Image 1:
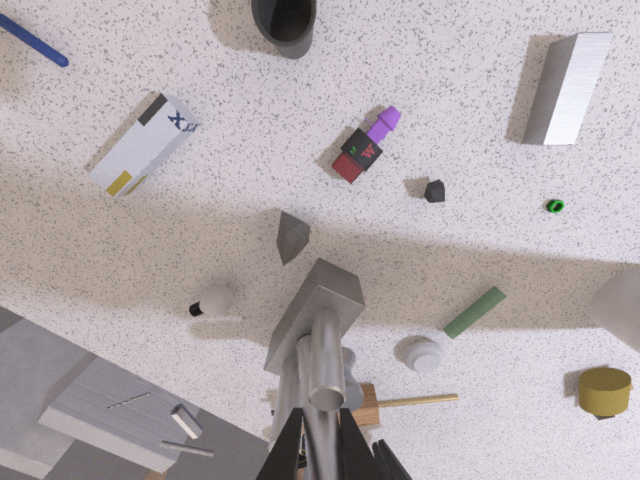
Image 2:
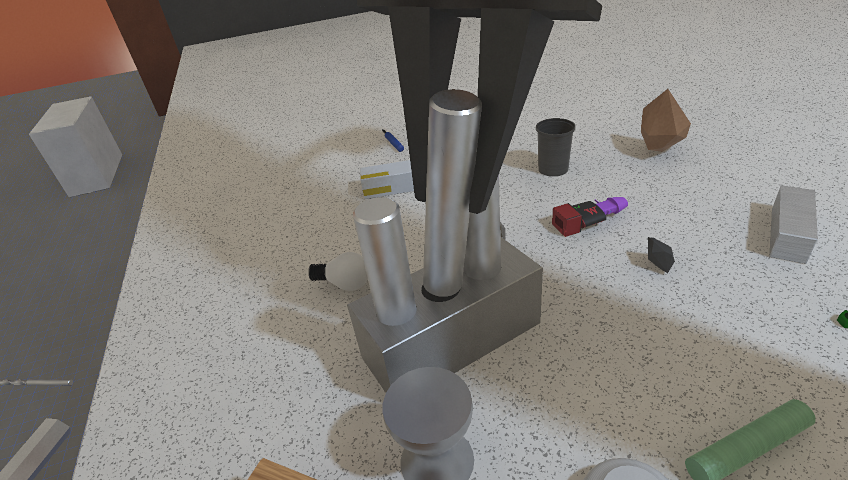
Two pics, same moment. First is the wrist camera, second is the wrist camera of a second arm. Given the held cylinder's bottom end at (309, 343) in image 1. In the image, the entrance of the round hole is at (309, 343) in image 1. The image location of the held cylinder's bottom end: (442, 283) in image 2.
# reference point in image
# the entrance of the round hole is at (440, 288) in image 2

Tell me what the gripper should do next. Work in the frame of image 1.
Swing the held cylinder's tail end 9.3° left, pivoting on its tip. Shift the held cylinder 2 mm farther from the camera. Then slide it straight in.
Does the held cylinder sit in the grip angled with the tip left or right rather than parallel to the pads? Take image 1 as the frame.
left
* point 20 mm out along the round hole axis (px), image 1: (308, 364)
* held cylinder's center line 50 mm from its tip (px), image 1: (318, 404)
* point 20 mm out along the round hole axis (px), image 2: (437, 259)
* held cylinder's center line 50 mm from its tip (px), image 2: (447, 211)
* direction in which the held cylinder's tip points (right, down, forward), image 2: [-0.03, 0.73, 0.68]
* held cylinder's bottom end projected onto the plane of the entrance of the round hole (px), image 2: (442, 285)
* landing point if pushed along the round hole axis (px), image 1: (309, 342)
